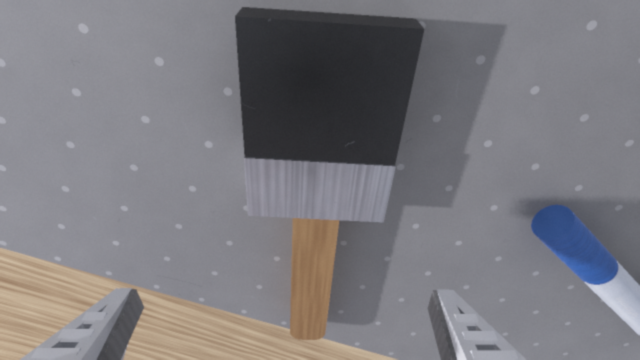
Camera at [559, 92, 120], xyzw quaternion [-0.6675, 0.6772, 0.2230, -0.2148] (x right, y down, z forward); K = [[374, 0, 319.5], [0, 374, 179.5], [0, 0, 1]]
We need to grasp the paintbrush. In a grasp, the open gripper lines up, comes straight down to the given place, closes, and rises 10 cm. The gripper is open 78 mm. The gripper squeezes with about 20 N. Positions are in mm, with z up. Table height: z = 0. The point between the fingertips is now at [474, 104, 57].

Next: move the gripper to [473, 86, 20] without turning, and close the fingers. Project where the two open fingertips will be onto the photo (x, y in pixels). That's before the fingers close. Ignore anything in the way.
[234, 209] and [457, 209]

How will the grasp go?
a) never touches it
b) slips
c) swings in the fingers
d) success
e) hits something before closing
a
